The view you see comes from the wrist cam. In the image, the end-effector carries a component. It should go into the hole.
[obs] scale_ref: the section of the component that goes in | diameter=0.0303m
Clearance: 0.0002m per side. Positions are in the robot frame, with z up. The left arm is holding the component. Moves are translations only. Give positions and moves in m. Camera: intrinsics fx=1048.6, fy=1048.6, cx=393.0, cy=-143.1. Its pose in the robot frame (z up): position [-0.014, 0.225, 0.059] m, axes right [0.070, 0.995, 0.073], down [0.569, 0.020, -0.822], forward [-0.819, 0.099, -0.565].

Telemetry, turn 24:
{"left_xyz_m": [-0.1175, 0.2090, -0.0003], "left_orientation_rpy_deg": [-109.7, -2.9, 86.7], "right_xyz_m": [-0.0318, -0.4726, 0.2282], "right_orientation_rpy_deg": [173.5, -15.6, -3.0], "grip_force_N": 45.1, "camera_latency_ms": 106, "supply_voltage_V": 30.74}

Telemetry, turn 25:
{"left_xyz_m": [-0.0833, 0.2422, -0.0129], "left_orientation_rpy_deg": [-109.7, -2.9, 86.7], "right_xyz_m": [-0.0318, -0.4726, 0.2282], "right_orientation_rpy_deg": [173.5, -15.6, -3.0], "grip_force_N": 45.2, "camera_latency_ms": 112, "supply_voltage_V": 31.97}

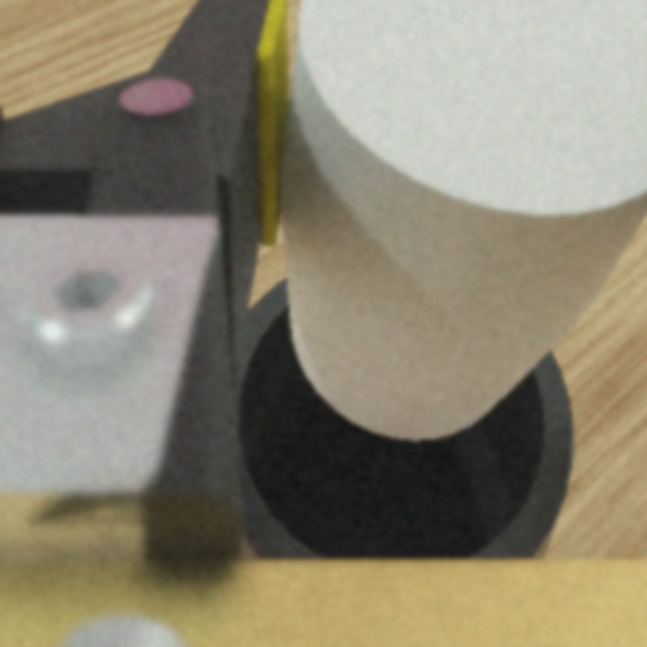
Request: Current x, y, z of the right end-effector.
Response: [-0.0318, -0.4726, 0.2282]

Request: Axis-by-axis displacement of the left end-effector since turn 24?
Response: [0.0342, 0.0332, -0.0126]

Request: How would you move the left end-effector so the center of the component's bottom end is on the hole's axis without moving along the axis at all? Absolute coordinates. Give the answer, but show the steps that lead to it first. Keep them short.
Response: Now at [-0.0833, 0.2422, -0.0129]
Move by [0.0045, -0.0010, 0.0000]
x: -0.0833 + 0.0045 = -0.0788
y: 0.2422 - 0.0010 = 0.2412
z: -0.0129 + 0.0000 = -0.0129
So: [-0.0788, 0.2412, -0.0129]
